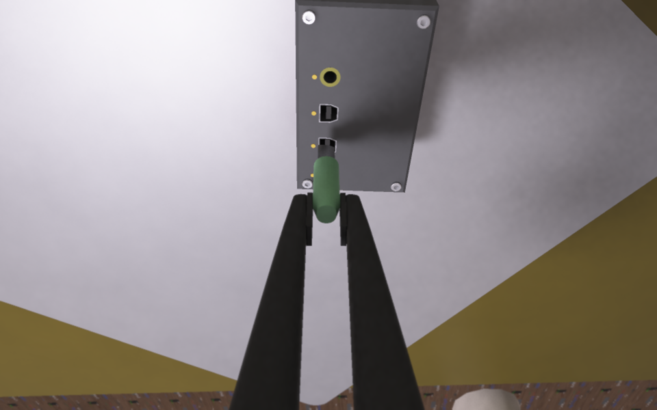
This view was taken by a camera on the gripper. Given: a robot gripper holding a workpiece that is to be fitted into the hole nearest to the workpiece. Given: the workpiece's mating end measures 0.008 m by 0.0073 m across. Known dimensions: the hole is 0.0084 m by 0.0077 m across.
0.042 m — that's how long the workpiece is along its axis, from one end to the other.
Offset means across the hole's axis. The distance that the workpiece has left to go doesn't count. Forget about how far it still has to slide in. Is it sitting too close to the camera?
Yes
